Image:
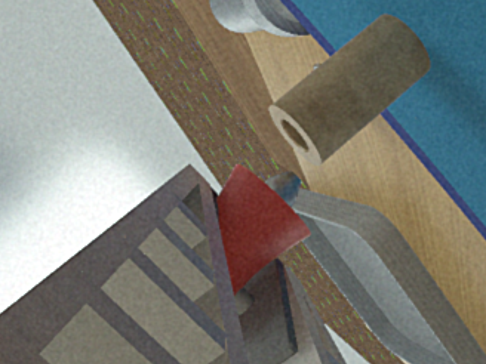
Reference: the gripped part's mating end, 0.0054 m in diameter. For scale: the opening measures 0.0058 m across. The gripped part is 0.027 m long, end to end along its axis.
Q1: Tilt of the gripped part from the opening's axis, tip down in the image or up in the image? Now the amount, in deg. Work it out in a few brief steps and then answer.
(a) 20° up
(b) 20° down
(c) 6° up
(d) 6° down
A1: Tip at (295, 176)
10 mm back along its center line: (249, 225)
If it were straight, that would be at (244, 219)
The difference has a component of 7.2 px down in the image
At about 6.87 px/mm, that's 7.2 / 6.87 = 1.0 mm
Its tail end leans asin(1.0 / 10) = 6° that way, so its tip points up in the image
=> c
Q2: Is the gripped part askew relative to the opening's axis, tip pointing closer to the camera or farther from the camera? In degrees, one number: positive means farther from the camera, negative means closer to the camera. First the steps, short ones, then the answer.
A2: Tip at (295, 176)
10 mm back along its center line: (249, 225)
If it were straight, that would be at (244, 219)
The difference has a component of 0.3 px farther from the camera
At about 0.9 px/mm, that's 0.3 / 0.9 = 0.3 mm
Its tail end leans asin(0.3 / 10) = 2° that way, so its tip points closer to the camera
=> -2
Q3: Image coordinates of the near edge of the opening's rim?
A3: (298, 132)
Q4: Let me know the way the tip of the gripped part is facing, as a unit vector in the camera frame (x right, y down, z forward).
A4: [0.69, -0.71, 0.13]
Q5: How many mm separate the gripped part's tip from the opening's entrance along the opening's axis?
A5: 3.4 mm
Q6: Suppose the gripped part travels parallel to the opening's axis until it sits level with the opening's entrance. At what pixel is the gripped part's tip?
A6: (312, 161)
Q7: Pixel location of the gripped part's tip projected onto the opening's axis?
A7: (277, 150)
